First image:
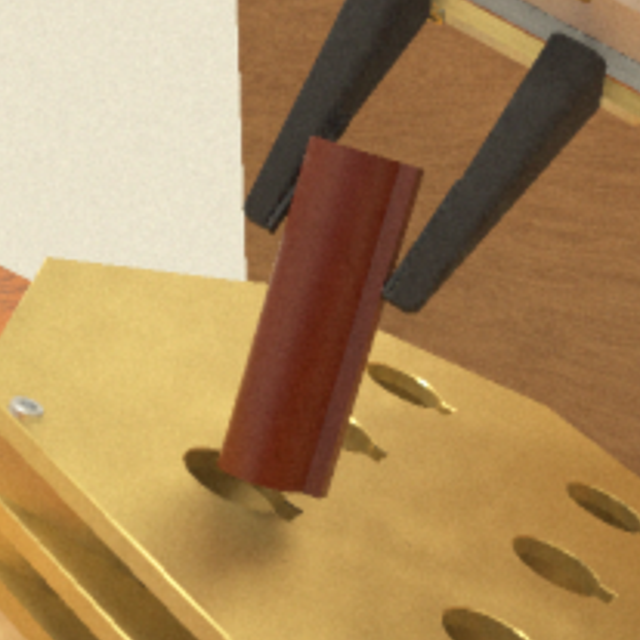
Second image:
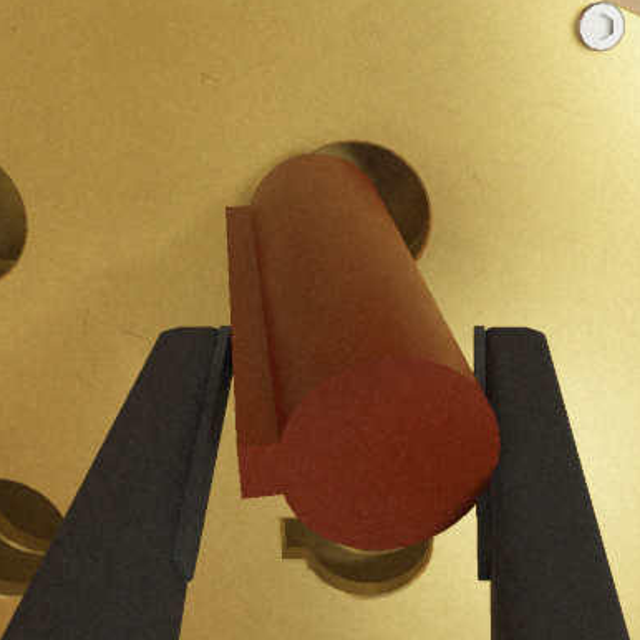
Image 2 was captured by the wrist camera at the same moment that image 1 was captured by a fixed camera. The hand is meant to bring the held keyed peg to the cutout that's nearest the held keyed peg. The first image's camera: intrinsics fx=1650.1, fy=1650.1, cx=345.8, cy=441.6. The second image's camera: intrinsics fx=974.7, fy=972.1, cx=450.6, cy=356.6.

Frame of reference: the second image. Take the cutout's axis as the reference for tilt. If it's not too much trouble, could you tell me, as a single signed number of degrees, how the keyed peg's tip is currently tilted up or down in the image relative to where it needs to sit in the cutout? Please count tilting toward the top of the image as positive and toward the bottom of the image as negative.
+8°
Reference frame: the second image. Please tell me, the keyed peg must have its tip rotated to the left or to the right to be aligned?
To the right.
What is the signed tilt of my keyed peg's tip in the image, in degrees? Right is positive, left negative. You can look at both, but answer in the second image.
-13°
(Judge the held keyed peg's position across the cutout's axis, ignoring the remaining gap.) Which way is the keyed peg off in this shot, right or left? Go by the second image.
It's off to the left.
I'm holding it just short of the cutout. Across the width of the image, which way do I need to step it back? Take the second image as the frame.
To the right.
